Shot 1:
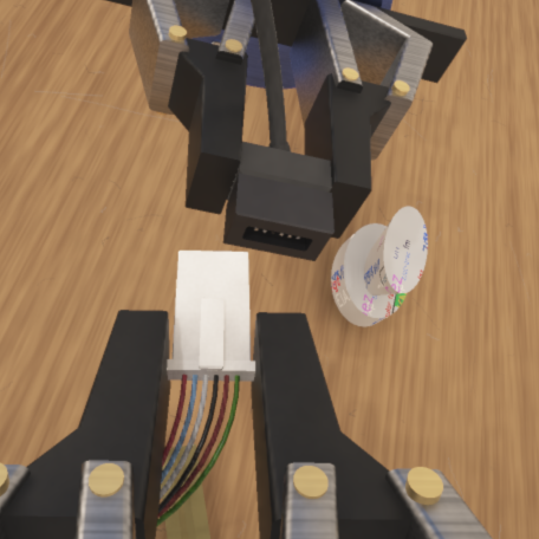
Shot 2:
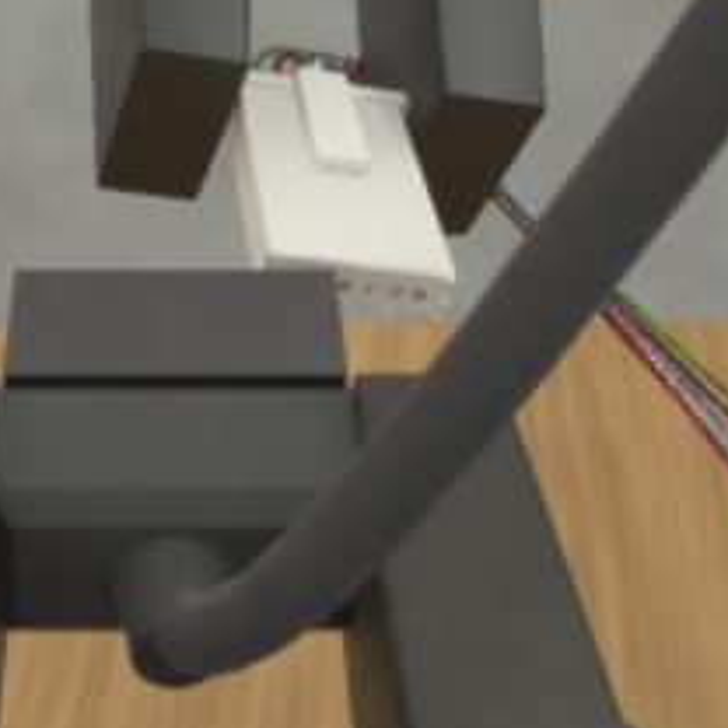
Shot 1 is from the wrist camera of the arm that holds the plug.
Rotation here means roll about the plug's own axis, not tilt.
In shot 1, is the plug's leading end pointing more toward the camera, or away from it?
Away
